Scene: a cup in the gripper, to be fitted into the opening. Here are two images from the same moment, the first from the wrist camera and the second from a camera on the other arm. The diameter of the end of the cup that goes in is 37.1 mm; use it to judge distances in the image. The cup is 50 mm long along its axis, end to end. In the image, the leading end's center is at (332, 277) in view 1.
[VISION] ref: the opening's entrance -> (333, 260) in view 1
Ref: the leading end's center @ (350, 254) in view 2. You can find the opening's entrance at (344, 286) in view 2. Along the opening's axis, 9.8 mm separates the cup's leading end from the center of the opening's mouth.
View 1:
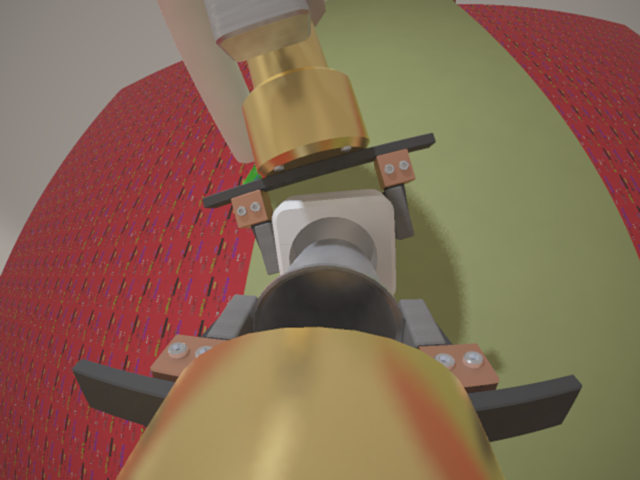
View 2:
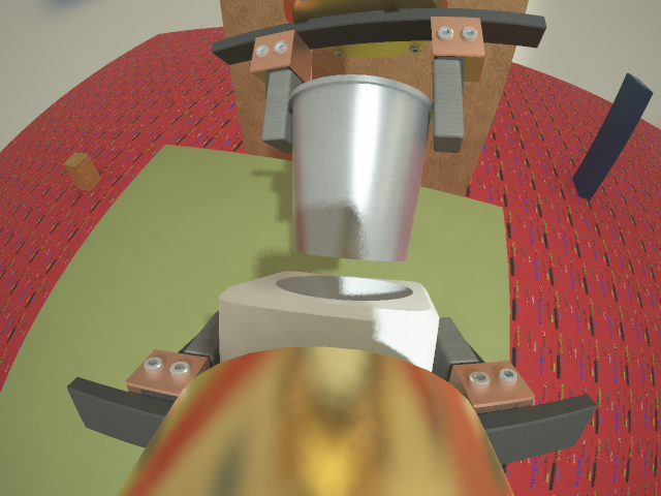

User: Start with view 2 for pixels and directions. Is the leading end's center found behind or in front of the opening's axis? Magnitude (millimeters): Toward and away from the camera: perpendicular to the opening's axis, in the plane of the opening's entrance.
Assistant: behind, 4 mm
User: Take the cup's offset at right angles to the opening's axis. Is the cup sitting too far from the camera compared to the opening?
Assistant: Yes
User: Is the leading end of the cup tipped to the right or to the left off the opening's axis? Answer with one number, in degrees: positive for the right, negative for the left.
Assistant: -1
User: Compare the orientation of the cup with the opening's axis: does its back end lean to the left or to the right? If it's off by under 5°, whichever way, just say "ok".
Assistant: ok
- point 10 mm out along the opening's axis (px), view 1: (332, 268)
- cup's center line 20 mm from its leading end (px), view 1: (330, 296)
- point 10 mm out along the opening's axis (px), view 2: (346, 254)
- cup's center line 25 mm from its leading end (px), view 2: (356, 178)
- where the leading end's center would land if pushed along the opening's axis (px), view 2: (348, 284)
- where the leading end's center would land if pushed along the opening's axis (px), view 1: (333, 269)
